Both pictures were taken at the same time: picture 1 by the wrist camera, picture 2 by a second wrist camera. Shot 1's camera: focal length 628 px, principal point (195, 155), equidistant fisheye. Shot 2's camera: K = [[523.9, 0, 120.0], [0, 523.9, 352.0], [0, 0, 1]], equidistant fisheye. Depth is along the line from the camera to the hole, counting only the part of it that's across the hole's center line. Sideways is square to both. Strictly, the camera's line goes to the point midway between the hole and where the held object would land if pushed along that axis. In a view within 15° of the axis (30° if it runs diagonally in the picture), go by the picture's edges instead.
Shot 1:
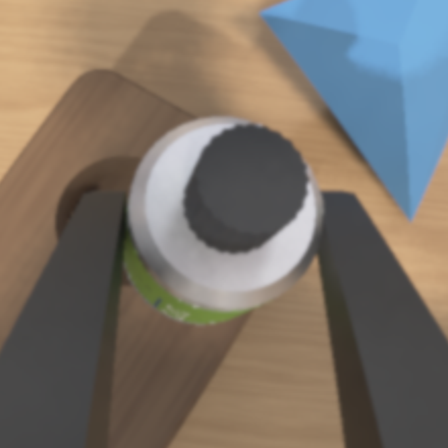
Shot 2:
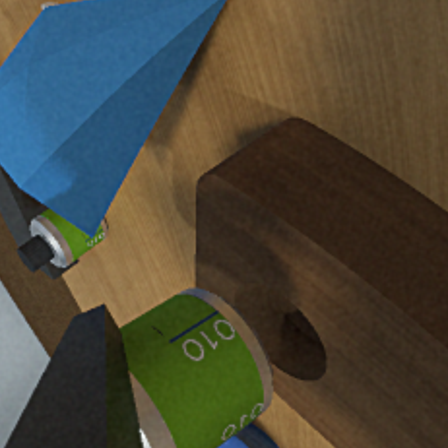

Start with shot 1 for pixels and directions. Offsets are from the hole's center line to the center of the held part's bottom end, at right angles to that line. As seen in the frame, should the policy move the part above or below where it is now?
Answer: Above

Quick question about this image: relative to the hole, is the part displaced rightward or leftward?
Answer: It's displaced rightward.

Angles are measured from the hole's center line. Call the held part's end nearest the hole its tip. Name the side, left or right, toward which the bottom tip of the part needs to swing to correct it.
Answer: right

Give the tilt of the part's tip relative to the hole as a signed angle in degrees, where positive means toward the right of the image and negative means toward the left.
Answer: -9°

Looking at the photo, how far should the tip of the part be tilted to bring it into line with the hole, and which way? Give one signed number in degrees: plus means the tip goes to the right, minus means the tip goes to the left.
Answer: 9°
